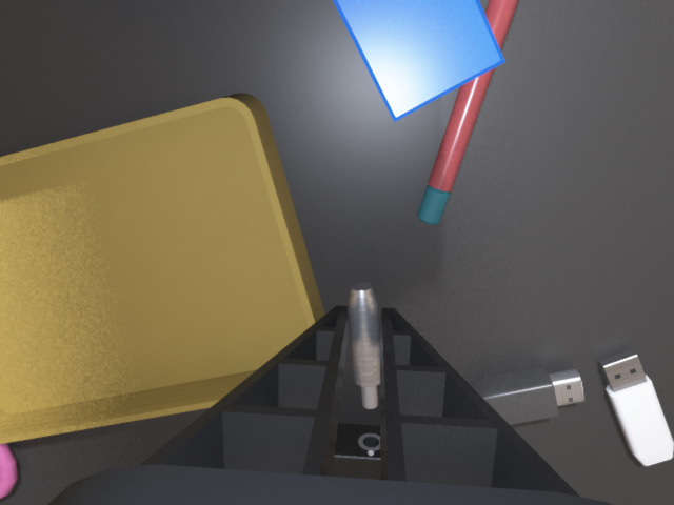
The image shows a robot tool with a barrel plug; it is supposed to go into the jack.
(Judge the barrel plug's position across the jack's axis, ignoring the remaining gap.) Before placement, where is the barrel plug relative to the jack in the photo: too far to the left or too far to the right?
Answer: It's too far to the left.

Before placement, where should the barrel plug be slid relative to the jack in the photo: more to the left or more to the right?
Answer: It should be slid more to the right.

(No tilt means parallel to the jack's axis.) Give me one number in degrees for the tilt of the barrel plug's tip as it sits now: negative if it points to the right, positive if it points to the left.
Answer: -6°

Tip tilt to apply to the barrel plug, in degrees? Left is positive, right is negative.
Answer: +6°
